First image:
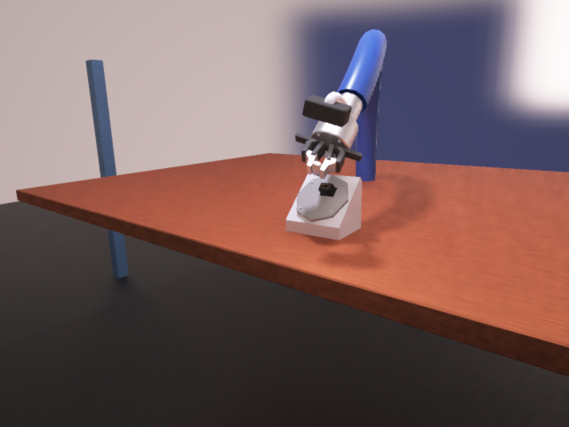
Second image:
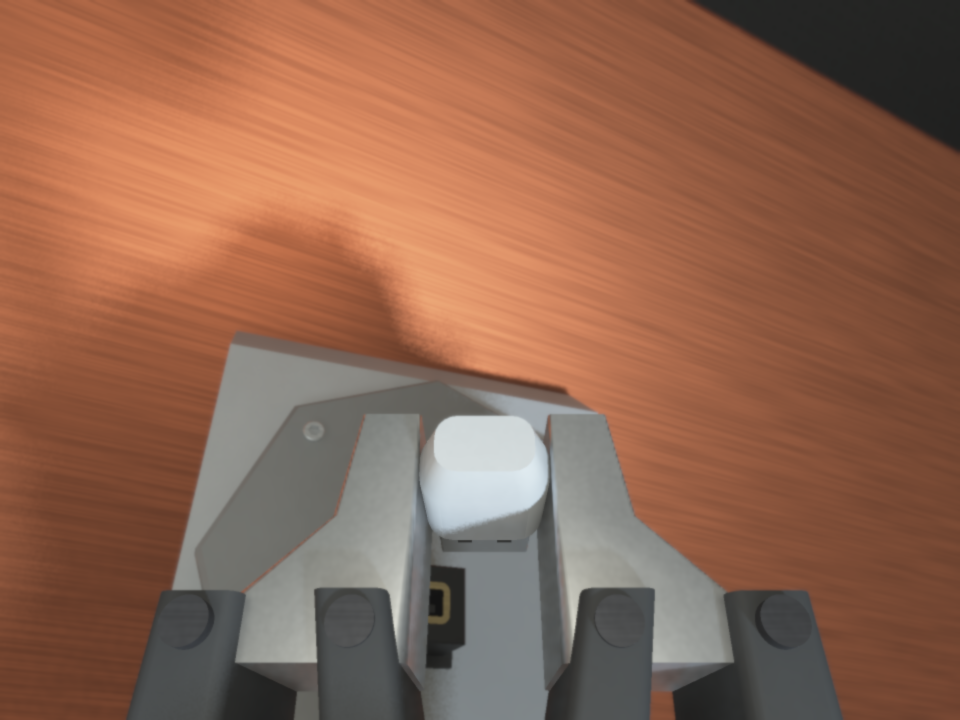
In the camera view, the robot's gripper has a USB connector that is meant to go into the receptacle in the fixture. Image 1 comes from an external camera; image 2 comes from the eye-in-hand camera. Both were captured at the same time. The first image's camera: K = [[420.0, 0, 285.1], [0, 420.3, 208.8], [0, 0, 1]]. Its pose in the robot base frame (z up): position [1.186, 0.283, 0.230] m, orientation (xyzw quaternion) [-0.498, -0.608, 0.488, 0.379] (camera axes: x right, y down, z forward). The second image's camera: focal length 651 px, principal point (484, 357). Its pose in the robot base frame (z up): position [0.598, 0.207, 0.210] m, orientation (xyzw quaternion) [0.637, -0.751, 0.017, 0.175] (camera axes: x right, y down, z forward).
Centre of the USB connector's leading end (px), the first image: (316, 174)
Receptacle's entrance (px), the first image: (325, 186)
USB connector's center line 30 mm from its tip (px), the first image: (316, 163)
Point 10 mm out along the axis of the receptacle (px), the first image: (323, 182)
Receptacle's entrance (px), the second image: (410, 600)
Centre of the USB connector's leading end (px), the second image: (484, 537)
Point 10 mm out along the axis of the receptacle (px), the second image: (428, 587)
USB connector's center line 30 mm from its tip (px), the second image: (484, 447)
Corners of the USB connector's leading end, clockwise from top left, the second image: (443, 521), (525, 521), (527, 552), (442, 552)
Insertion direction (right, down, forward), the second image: [-0.37, 0.51, 0.77]
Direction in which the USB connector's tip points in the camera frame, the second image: [0.00, 0.55, 0.84]
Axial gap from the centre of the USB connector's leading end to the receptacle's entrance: 31.6 mm
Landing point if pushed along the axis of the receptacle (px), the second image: (419, 589)
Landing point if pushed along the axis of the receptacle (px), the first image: (324, 187)
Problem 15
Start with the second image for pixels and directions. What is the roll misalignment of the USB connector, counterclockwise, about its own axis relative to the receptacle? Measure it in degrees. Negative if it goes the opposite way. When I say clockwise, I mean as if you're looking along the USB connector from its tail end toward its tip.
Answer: -1
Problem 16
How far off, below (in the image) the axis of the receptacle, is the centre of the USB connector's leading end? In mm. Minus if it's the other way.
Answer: -2.0
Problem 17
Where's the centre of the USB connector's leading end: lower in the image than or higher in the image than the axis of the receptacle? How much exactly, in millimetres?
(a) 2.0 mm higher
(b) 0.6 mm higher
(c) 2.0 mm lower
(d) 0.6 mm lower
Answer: a
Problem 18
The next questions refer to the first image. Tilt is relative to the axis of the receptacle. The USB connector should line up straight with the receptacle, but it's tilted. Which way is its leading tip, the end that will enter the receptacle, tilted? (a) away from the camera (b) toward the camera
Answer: a
